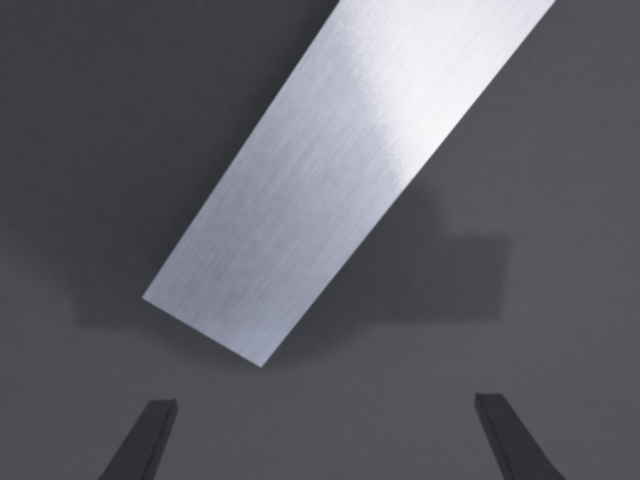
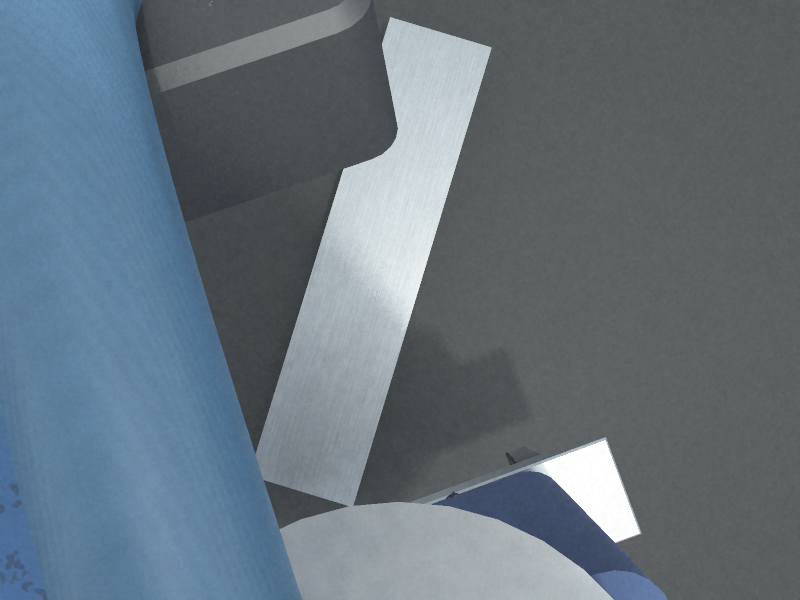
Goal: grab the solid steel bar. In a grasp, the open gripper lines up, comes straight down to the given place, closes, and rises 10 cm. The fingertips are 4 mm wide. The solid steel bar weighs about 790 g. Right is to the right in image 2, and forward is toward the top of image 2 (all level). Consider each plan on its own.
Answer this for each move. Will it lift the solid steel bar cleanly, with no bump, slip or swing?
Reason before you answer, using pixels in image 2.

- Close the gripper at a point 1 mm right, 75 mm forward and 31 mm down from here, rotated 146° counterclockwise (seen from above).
Open fingertips: (306, 245) and (498, 292)
Their height above the table: 3 mm
Way in: clear.
The fingers overlap it by 12 mm from their tips.
Width at the pads: 37 mm
Once gripped, the pads press on it head-on.
Weight: about 790 g
Center of mass: (372, 261), 0 mm horizontally from the middle of where it's gripped
The pads can hold that.
Answer: Yes.

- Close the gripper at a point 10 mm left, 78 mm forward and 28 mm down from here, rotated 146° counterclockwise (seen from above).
Open fingertips: (275, 237) and (468, 285)
Their height above the table: 7 mm
Way in: clear.
The fingers overlap it by 9 mm from their tips.
Width at the pads: 37 mm
Once gripped, the pads press on it head-on.
Weight: about 790 g
Center of mass: (372, 261), 1 mm horizontally from the middle of where it's gripped
The pads can hold that.
Answer: Yes.
